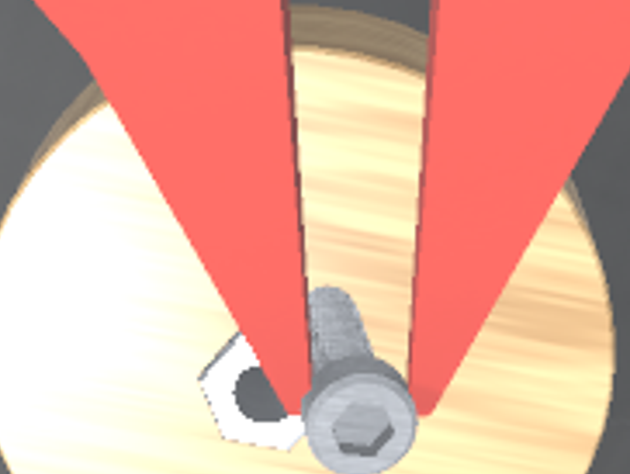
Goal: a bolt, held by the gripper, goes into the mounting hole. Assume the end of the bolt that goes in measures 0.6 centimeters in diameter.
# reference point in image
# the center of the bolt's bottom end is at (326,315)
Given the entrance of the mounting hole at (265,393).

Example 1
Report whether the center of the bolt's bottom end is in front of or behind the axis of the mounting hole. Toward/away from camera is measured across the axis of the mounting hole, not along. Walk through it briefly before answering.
Leading end at (326,315), mounting hole at (265,393)
Gap along the axis ≈ 14.3 mm
Pushed straight in, it lands at (328,259)
Its miss has a component of 139.6 px toward the viewer
Scale that way ≈ 9.2 px/mm
Offset = 139.6 / 9.2 = 15.2 mm
So: In front
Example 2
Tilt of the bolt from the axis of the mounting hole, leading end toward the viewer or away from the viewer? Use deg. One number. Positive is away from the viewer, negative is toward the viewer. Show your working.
Leading end at (326,315)
20 mm back along its center line: (355,406)
If it were straight, that would be at (321,409)
The difference has a component of 4.2 px toward the viewer
At about 11.0 px/mm, that's 4.2 / 11.0 = 0.4 mm
Its rear end leans asin(0.4 / 20) = 1° that way, so its leading end points away from the viewer
So: 1
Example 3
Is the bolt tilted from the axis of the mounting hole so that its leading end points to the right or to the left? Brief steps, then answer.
Leading end at (326,315)
20 mm back along its center line: (355,406)
If it were straight, that would be at (321,409)
The difference has a component of 33.5 px to the right
At about 11.99 px/mm, that's 33.5 / 11.99 = 2.8 mm
Its rear end leans asin(2.8 / 20) = 8° that way, so its leading end points to the left
So: Left
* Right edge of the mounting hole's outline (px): (298,396)
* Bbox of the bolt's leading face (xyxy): [295, 285, 356, 344]
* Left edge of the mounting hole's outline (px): (232,390)
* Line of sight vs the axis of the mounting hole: 25 degrees
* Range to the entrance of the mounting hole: 17.9 cm
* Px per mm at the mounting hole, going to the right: 9.5
